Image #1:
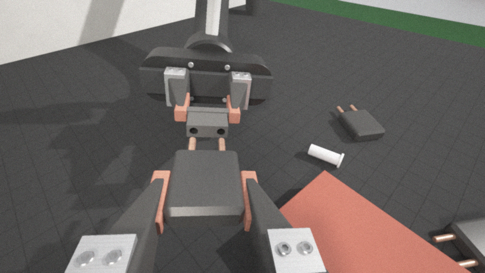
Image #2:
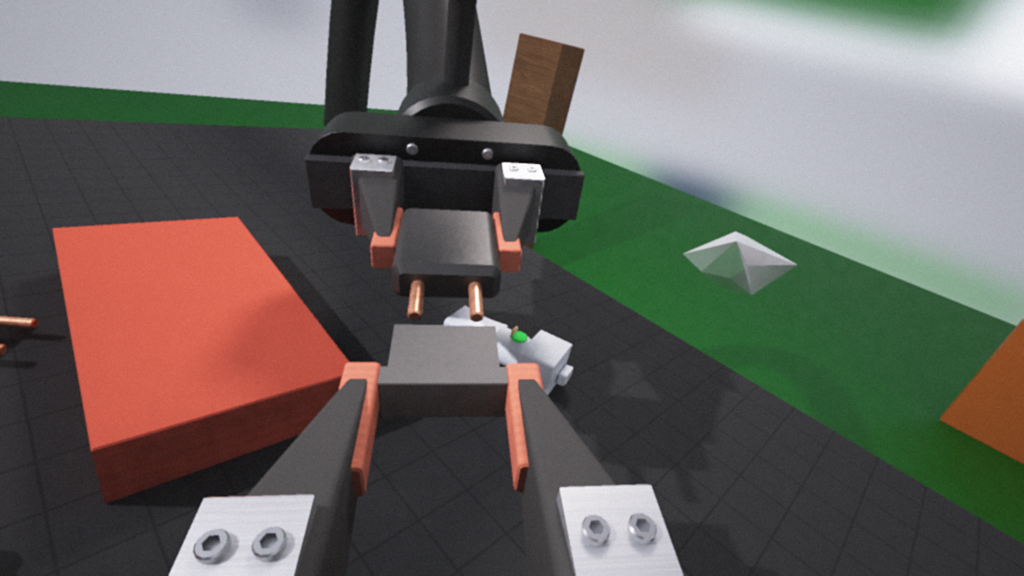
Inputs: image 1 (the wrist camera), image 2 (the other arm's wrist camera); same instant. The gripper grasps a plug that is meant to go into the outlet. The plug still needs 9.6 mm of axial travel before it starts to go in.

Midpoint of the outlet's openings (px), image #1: (207, 131)
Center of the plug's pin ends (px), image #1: (207, 139)
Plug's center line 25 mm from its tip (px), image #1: (206, 165)
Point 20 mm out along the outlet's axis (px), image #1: (206, 149)
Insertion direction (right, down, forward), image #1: [-0.11, -0.59, 0.80]
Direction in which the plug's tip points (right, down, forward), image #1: [-0.11, -0.59, 0.80]
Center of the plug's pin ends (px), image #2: (445, 317)
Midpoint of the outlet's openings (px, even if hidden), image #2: (445, 338)
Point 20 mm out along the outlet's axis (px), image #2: (446, 297)
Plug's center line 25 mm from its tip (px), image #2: (447, 272)
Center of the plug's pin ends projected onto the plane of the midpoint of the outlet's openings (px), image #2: (445, 338)
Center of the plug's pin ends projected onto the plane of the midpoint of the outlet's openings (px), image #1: (207, 131)
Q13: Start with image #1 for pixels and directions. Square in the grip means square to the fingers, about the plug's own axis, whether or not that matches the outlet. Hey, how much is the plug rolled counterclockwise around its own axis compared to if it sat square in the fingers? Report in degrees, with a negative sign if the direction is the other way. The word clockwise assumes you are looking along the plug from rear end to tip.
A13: 0
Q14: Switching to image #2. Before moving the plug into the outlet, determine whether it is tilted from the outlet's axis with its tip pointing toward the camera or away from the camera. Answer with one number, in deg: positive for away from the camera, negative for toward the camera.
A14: 0
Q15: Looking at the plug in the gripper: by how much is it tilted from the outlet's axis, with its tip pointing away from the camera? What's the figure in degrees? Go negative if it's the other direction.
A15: 0
